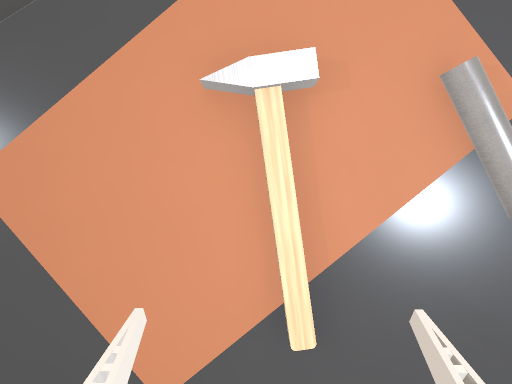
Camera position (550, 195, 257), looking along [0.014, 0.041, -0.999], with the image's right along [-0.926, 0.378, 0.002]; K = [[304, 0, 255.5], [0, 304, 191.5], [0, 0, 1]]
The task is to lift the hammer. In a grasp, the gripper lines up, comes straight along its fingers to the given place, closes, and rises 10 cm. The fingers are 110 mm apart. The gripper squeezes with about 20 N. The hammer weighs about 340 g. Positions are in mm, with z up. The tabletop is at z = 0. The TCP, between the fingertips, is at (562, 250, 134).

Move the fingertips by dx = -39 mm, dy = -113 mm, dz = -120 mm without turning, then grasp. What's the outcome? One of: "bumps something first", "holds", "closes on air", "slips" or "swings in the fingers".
holds

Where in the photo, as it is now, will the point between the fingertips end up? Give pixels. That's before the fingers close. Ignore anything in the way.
(259, 98)
